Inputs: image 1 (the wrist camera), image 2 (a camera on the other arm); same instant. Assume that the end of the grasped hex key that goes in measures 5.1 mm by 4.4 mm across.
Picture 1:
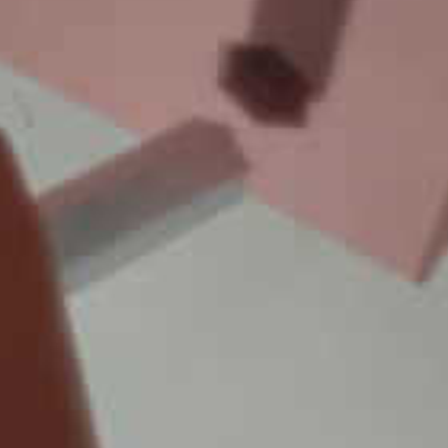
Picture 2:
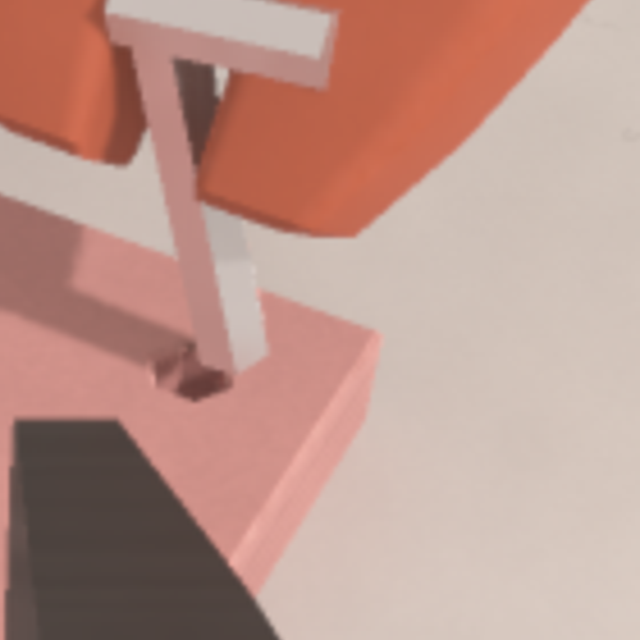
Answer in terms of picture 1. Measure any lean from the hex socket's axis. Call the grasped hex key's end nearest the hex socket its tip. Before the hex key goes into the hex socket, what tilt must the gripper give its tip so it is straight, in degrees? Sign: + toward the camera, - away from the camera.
+3.4°
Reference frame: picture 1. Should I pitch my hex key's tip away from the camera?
No.
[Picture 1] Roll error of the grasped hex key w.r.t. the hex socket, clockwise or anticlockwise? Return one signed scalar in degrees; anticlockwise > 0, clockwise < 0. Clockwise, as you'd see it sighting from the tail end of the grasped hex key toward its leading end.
-1.1
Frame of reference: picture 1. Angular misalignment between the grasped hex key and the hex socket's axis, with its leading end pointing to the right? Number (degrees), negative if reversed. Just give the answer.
18.6
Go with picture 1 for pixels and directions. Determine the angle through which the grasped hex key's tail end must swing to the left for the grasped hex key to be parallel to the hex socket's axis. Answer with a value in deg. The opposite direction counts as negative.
-18.6
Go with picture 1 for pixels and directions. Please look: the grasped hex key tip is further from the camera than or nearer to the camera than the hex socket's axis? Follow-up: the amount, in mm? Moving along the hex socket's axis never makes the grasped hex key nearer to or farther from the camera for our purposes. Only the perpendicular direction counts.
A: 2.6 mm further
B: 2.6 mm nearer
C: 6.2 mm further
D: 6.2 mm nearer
A
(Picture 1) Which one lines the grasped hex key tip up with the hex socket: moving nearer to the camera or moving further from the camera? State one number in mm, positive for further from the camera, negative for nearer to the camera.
-2.6
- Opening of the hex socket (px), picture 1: (264,85)
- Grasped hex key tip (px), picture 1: (222,157)
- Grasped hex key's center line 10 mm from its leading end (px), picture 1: (75,234)
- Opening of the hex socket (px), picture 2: (189,370)
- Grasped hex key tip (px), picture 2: (233,347)
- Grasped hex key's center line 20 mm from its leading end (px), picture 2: (189,138)
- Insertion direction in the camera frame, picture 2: [-0.09, 0.83, 0.55]
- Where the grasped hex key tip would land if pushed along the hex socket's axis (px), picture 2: (226,386)
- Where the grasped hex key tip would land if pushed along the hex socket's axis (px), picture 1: (254,118)
